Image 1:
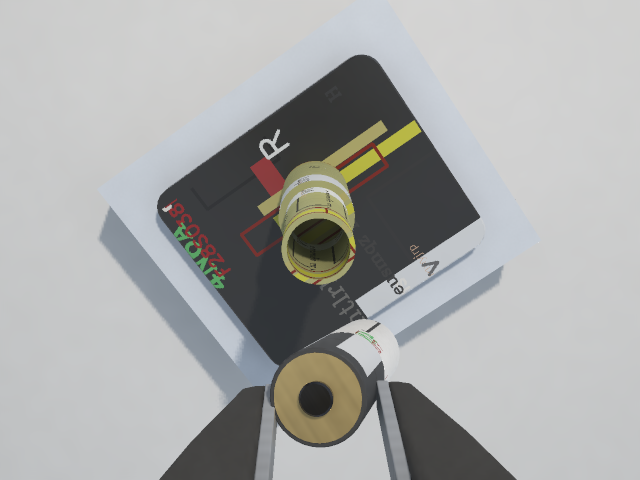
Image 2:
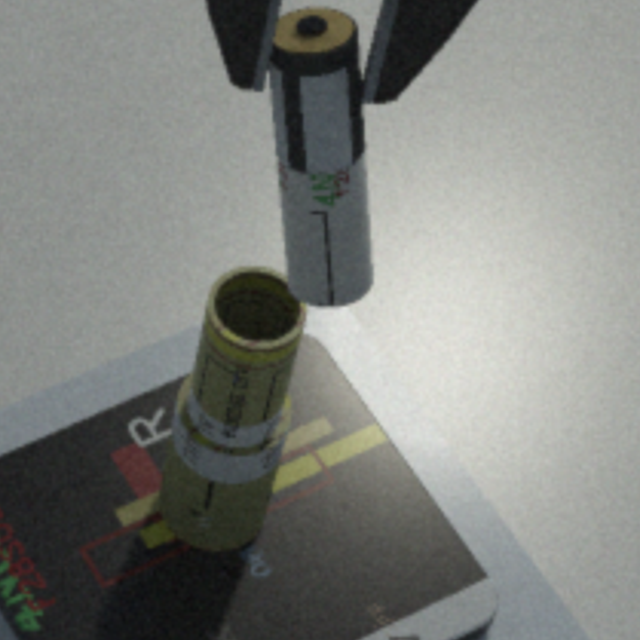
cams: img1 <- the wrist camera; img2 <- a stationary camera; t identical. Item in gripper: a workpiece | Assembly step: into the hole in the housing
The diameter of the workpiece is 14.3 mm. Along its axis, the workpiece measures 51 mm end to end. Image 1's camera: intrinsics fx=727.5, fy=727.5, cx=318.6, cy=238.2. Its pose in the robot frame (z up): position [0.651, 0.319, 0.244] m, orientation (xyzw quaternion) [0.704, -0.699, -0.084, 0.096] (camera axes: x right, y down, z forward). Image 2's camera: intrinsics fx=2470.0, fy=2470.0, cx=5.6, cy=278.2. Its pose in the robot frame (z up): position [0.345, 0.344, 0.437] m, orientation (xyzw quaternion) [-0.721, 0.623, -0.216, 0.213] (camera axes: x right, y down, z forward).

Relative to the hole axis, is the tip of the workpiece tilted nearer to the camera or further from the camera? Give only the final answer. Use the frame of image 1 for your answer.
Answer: further
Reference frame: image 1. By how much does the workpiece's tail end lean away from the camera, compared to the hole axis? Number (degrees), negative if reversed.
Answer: -18
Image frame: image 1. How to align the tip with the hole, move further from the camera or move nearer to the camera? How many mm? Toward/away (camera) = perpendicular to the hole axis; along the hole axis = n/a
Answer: nearer, 15.6 mm
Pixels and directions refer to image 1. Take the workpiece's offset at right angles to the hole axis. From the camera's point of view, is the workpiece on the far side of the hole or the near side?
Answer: The far side
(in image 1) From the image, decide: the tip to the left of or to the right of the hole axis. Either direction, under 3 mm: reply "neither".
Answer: right
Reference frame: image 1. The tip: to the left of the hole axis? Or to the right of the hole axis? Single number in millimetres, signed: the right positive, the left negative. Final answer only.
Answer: 7.4
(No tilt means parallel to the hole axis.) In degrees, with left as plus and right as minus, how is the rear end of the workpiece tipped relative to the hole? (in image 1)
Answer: +10°
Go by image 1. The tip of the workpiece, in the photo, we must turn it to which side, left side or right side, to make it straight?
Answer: left
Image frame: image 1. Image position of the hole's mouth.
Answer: (318, 249)
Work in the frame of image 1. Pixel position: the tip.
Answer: (365, 353)
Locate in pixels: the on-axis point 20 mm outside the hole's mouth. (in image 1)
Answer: (320, 273)
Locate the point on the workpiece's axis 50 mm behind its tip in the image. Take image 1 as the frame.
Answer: (317, 397)
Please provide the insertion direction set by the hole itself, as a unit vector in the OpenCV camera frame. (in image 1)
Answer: [-0.02, -0.25, 0.97]
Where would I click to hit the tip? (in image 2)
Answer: (330, 283)
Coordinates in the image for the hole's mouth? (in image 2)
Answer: (257, 306)
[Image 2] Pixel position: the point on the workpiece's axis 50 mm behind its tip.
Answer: (311, 30)
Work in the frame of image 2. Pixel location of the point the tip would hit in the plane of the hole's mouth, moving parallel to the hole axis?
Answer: (305, 379)
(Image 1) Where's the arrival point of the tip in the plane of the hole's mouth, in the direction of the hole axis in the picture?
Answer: (356, 304)
